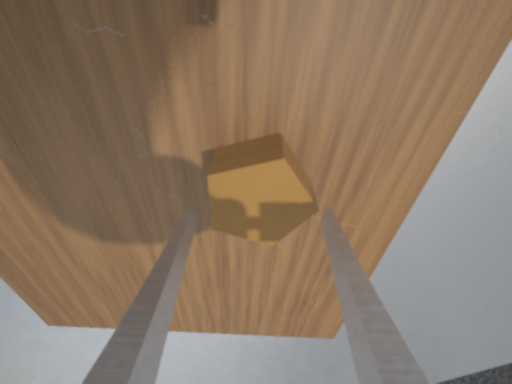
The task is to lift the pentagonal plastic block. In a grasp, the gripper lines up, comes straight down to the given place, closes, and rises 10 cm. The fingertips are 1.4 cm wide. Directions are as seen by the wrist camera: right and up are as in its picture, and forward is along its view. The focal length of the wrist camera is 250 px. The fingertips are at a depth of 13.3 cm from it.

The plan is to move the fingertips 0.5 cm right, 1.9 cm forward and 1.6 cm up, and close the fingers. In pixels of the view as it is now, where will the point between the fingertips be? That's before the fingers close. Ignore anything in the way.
(265, 187)

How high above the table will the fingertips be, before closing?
1.0 cm

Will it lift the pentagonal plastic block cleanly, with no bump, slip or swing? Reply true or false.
true

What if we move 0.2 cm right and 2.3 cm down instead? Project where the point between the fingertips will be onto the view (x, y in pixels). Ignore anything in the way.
(261, 259)

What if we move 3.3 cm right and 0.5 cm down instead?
(320, 225)

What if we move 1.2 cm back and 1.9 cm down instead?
(258, 258)

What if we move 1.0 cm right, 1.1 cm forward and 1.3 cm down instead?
(276, 236)

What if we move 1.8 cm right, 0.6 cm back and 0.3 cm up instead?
(294, 210)

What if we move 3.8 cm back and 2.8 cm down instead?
(259, 299)
